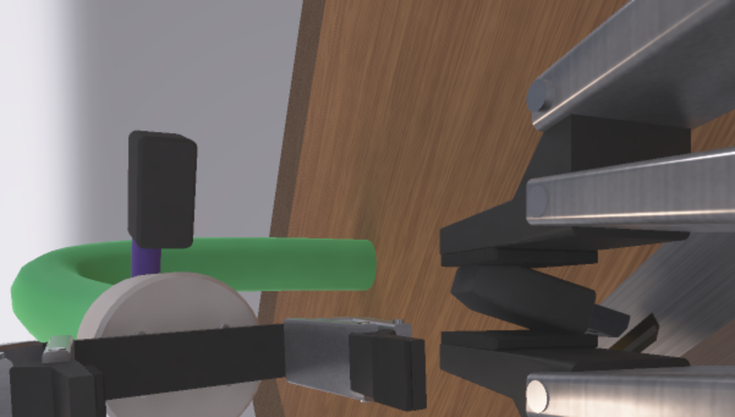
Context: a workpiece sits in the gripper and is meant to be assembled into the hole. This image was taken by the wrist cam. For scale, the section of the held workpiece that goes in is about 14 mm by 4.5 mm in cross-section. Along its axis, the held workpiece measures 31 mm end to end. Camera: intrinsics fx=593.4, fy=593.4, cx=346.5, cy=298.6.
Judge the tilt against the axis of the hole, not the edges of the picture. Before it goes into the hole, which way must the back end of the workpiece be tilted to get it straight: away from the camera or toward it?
The back end must be tilted 9.4° toward the camera.
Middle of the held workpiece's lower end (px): [606, 326]
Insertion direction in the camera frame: [0.94, 0.00, 0.33]
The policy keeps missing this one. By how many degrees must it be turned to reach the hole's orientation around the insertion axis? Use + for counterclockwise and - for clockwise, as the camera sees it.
34.8°
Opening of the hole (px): [634, 342]
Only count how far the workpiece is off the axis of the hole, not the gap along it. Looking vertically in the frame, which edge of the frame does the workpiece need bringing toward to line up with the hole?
The bottom edge
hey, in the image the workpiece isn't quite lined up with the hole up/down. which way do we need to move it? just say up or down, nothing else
down
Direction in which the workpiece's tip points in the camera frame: [0.94, 0.30, 0.14]
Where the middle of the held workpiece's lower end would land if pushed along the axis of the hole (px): [638, 325]
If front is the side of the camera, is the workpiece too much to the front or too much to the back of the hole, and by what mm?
Too much to the front, 1 mm.
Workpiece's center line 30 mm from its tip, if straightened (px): [476, 329]
